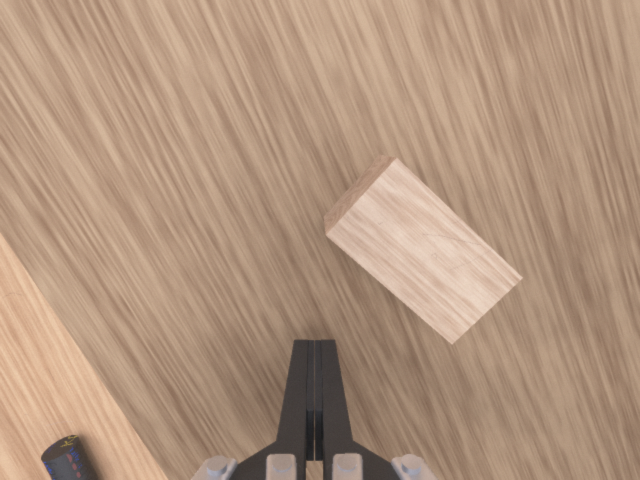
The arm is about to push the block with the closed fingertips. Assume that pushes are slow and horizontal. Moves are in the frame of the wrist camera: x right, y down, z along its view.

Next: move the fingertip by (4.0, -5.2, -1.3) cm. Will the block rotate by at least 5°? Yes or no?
Yes

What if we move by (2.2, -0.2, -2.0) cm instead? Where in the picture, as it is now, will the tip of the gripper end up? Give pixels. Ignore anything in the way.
(377, 372)

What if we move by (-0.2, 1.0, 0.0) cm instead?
(310, 384)

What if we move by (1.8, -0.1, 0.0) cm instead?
(359, 359)

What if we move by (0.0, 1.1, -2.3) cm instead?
(313, 414)
